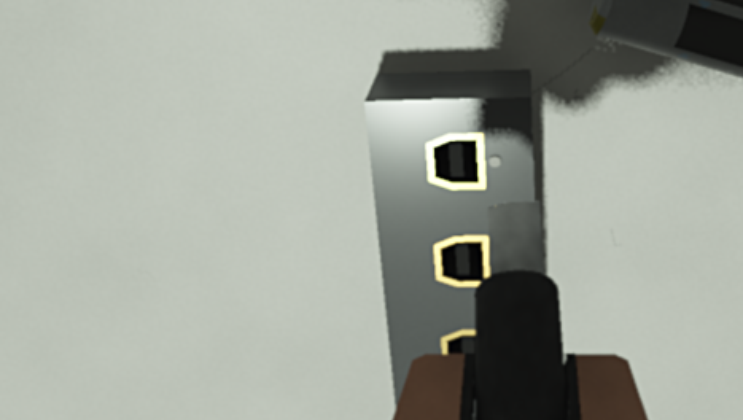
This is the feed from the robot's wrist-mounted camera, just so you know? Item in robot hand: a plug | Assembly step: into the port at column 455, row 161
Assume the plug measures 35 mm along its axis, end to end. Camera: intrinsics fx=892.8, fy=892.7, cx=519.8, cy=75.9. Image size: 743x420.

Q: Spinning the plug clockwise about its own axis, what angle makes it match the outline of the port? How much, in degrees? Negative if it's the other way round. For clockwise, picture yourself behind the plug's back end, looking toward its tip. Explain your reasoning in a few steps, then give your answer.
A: Across its tip, its midline runs from (488, 217) to (538, 216)
Matched to the port, that would run from (488, 218) to (538, 215)
So it's rolled about 2° clockwise
Answer: -2
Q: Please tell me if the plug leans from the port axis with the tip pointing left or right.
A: left
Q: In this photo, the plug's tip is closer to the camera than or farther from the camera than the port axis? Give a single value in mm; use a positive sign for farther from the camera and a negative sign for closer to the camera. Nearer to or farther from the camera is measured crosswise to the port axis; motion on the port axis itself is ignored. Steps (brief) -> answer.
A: Tip at (513, 216), port at (455, 161)
Gap along the axis ≈ 23.9 mm
Pushed straight in, it lands at (515, 145)
Its miss has a component of 21.3 px closer to the camera
Scale that way ≈ 5.34 px/mm
Offset = 21.3 / 5.34 = 4.0 mm
Answer: -4.0
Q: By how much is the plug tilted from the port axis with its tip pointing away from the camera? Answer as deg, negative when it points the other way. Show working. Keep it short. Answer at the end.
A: If it were straight, the plug would be seen about 30° from end-on
It's seen about 56° from end-on
Its back end leans 56 - 30 = 26° farther from the camera, so its tip points closer to the camera
Answer: -26
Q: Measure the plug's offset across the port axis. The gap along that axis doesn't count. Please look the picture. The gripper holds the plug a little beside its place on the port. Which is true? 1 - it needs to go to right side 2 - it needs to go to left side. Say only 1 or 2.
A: 2
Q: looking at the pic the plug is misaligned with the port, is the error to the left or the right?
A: to the right
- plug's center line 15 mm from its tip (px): (517, 312)
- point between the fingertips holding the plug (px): (520, 364)
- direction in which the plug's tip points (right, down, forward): [-0.04, -0.74, 0.68]
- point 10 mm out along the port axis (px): (451, 189)
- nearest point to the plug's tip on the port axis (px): (444, 235)
